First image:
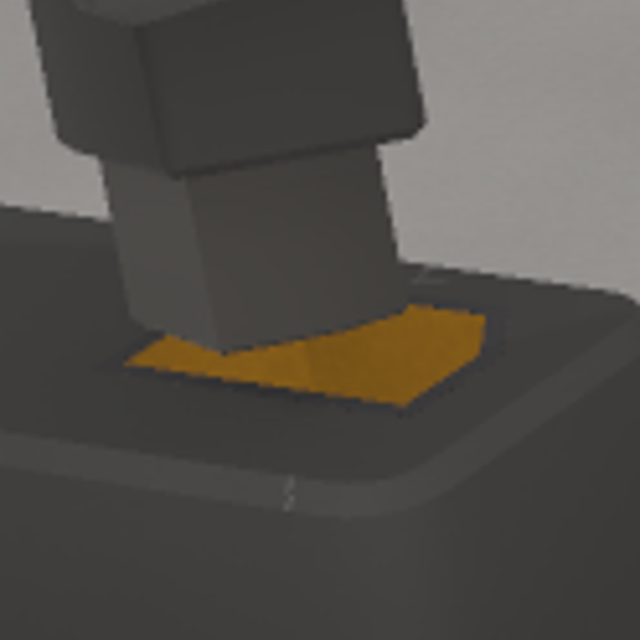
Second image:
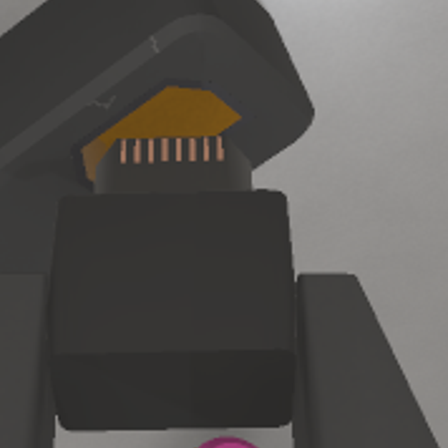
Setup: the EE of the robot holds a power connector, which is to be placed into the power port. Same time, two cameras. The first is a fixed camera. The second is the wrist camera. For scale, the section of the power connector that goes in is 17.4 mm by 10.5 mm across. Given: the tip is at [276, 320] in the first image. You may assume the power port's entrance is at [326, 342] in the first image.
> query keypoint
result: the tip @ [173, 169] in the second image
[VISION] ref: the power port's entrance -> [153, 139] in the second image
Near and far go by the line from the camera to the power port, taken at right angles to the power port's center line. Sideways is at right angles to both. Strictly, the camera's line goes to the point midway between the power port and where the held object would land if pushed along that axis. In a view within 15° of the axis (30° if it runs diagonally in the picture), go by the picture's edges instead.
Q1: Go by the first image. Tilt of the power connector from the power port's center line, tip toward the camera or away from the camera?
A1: toward

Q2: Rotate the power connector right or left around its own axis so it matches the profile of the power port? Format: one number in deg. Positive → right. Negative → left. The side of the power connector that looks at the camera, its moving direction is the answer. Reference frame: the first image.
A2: 35

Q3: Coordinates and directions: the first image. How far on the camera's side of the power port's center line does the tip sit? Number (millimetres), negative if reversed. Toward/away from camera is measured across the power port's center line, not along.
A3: 2.2

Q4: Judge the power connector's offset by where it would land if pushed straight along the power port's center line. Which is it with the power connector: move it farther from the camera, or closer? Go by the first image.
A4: Move it farther from the camera, 2.2 mm.
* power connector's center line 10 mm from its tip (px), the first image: [239, 132]
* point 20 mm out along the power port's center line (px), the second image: [199, 279]
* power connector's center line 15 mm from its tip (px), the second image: [173, 271]
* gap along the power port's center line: 2.6 mm
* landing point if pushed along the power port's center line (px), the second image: [167, 152]
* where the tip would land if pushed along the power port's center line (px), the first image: [286, 366]
